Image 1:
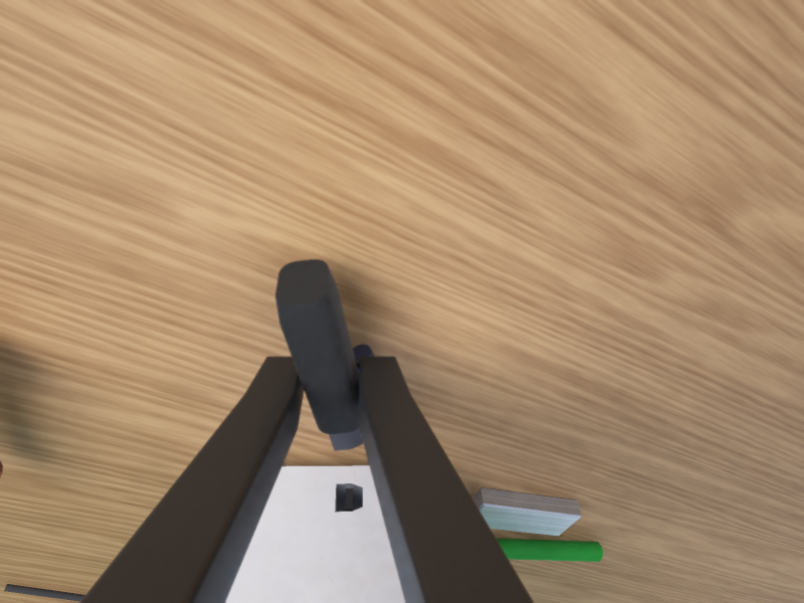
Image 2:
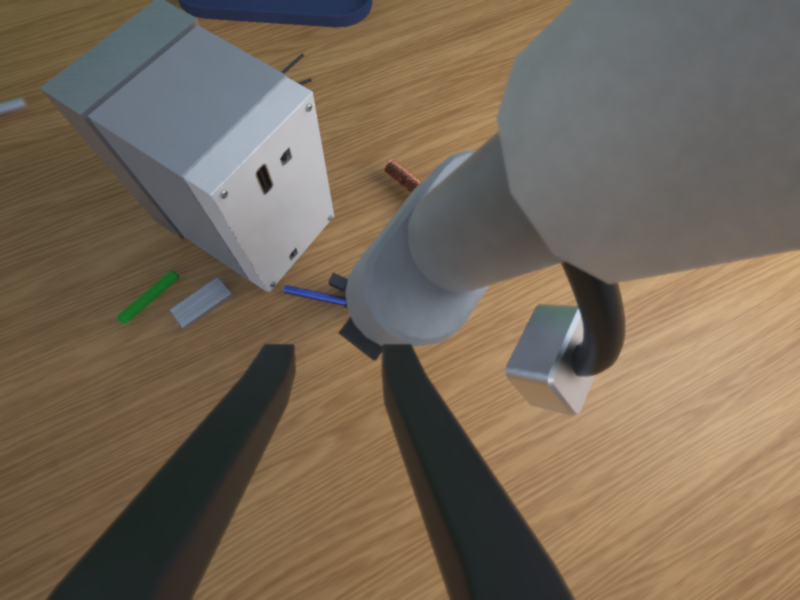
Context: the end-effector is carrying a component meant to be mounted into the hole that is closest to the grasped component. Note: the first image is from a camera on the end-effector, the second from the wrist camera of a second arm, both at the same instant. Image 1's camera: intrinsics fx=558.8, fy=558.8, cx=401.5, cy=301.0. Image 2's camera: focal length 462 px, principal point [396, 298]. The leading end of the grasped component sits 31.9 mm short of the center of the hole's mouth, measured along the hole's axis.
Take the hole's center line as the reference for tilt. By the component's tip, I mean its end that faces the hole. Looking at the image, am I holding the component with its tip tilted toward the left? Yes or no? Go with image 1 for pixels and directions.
No

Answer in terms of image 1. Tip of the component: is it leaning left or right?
Right.

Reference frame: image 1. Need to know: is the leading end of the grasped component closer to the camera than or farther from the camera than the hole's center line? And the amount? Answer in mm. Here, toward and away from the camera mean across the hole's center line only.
0 mm

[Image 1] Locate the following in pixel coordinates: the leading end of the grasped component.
[349, 436]

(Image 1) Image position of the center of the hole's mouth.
[349, 497]

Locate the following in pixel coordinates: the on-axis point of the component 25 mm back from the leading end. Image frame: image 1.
[330, 375]

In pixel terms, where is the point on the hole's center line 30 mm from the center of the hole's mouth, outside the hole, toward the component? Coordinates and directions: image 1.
[349, 441]

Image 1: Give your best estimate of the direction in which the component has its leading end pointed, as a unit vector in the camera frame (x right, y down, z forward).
[0.10, 0.71, 0.70]

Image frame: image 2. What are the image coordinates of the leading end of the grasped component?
[331, 279]

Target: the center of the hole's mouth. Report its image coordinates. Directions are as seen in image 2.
[293, 254]

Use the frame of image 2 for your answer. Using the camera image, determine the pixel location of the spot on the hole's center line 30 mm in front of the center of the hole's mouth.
[328, 277]

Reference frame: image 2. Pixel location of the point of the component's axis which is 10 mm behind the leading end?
[344, 285]

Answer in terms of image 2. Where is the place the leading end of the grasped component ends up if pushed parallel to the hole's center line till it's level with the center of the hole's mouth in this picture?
[293, 254]

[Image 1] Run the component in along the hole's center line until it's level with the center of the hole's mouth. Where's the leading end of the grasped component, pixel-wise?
[349, 496]
